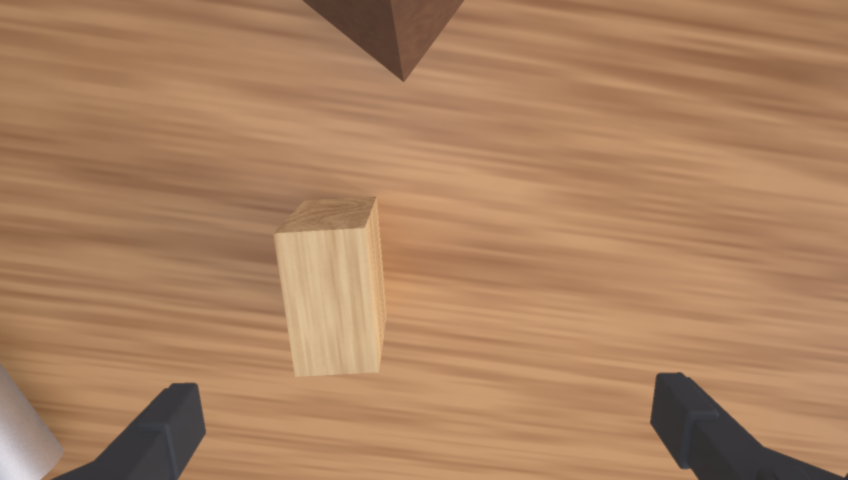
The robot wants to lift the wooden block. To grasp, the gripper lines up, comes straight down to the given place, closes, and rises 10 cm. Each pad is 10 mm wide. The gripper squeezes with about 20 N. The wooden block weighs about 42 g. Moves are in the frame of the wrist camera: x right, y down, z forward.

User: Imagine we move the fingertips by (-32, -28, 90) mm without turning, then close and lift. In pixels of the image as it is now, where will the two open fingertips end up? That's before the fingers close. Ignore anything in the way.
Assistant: (221, 260) and (469, 255)

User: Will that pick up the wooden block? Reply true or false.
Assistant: true

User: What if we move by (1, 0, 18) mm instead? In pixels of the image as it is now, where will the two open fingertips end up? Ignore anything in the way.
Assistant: (239, 384) and (624, 376)

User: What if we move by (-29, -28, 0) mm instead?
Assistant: (66, 279) and (515, 269)

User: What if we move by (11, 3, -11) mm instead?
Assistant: (232, 443) and (731, 432)
